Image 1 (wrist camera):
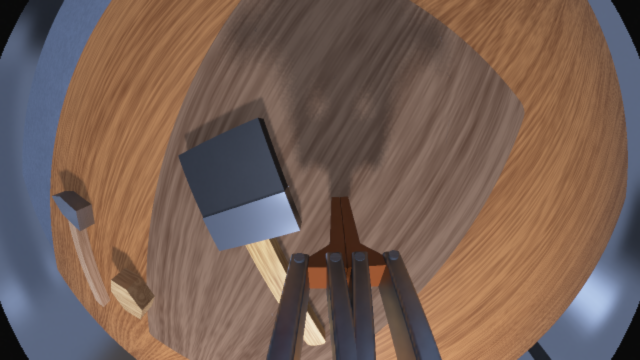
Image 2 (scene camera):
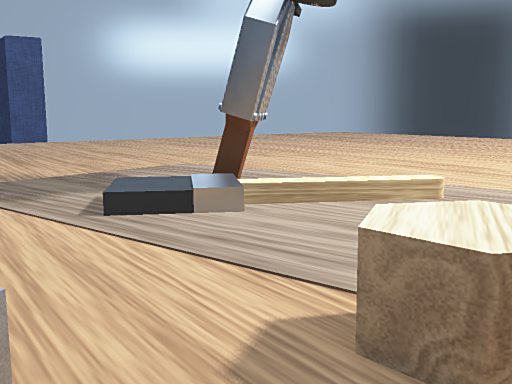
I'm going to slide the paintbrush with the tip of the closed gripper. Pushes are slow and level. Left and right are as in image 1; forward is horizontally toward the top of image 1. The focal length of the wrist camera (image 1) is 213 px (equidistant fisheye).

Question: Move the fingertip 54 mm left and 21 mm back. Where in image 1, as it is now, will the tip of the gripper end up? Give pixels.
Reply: (258, 235)

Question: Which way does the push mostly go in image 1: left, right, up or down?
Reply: left

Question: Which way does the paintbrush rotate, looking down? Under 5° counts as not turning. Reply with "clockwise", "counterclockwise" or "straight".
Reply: straight
